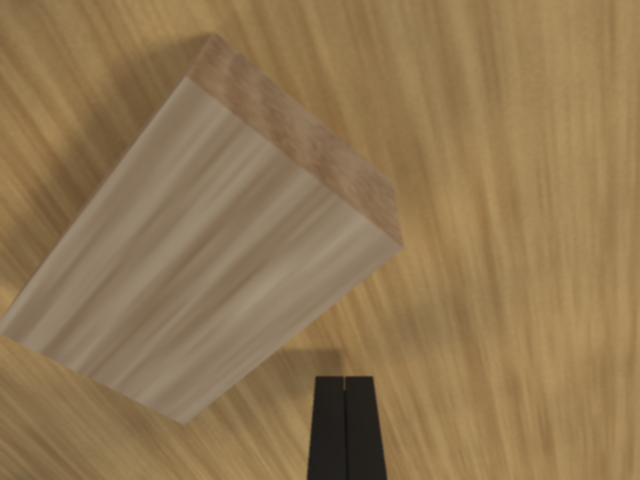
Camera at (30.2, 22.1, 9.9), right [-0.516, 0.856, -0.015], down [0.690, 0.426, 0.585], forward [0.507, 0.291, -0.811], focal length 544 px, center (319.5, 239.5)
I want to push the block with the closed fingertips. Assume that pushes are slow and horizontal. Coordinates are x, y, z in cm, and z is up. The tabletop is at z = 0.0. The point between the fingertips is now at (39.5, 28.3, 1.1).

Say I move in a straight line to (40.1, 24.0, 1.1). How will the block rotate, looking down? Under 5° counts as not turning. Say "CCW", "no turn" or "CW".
CW

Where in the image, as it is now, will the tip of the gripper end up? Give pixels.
(174, 347)

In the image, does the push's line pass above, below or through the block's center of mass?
Below it
